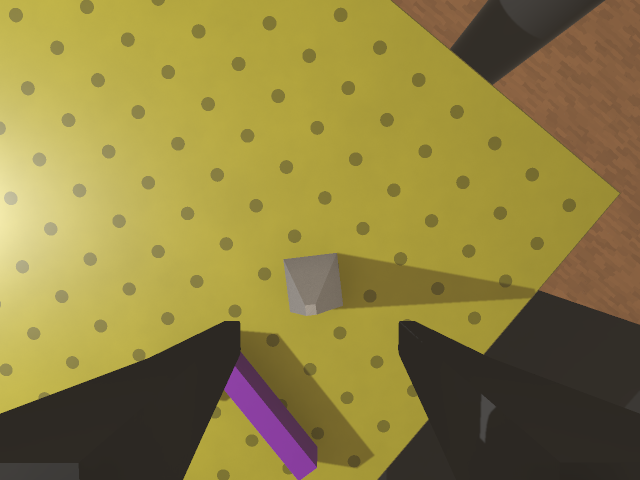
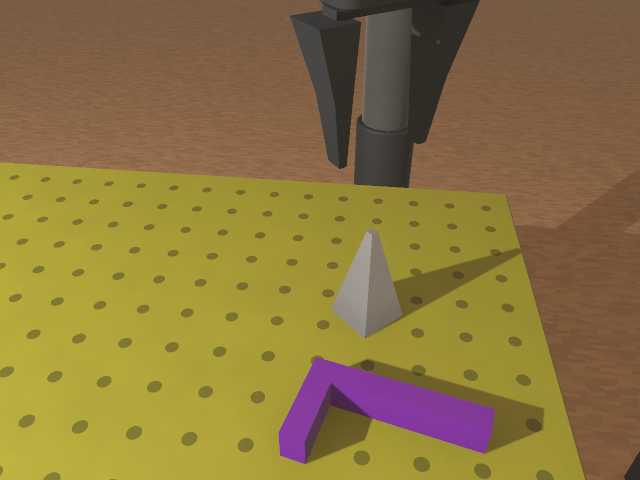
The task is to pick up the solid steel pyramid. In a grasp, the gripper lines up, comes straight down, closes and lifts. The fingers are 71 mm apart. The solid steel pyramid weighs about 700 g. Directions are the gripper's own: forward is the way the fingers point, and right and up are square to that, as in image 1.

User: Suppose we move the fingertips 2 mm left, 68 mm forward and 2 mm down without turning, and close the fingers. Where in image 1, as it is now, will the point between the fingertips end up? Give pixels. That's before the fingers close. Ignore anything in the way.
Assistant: (316, 304)

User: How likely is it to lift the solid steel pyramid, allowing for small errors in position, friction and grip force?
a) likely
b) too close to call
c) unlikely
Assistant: c

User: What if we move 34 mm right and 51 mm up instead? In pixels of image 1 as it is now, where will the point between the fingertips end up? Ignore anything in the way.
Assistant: (397, 223)

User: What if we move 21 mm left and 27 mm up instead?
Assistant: (271, 277)

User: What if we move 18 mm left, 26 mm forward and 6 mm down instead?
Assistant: (285, 331)

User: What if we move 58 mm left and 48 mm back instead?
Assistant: (136, 386)

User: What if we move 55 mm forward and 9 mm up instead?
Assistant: (319, 291)

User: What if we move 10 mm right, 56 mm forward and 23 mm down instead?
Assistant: (335, 343)

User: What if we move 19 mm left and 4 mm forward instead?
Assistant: (278, 334)

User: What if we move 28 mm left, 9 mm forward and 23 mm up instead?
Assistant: (260, 283)
